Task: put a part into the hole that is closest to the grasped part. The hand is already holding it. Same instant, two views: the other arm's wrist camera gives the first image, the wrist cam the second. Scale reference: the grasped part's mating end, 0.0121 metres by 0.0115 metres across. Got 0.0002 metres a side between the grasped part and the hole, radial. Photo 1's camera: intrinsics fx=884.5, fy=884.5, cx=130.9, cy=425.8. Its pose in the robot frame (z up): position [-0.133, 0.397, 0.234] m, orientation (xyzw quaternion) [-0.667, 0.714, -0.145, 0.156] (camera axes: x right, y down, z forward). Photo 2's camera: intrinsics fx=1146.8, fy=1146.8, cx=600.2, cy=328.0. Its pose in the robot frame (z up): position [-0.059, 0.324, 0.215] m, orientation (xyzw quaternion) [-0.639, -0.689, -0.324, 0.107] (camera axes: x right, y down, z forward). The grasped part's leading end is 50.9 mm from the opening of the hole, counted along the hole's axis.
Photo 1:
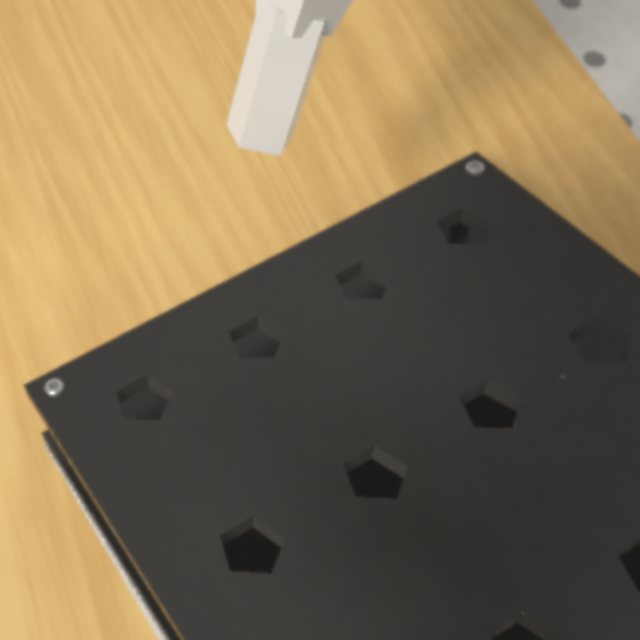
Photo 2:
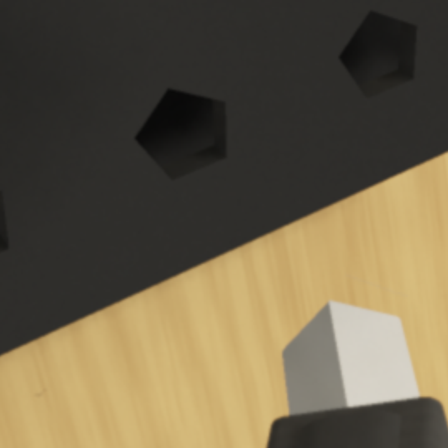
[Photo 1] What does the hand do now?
Tilt the part's back end 16° left and 13° towards the camera, pivoting on its tip. Move the part 0.5 cm towards the camera. Then slide it straight in.
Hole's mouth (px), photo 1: (256,338)
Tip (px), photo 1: (258,138)
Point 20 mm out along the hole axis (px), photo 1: (256,277)
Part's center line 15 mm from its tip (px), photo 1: (283,55)
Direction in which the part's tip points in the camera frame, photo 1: [-0.18, 0.69, 0.70]
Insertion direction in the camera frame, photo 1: [0.12, 0.55, 0.83]
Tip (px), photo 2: (345,345)
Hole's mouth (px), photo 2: (186,133)
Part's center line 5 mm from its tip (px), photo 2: (351,376)
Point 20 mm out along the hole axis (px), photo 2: (245,190)
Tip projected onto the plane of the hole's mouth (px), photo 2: (174,166)
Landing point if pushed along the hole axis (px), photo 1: (258,322)

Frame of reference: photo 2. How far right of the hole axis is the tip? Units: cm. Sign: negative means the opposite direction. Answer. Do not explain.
-0.2

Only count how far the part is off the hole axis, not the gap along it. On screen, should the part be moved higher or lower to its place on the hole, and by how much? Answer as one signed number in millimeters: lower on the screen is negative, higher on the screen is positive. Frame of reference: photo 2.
+4 mm

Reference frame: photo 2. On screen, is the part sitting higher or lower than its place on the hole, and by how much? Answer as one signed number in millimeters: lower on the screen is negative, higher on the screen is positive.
-4 mm
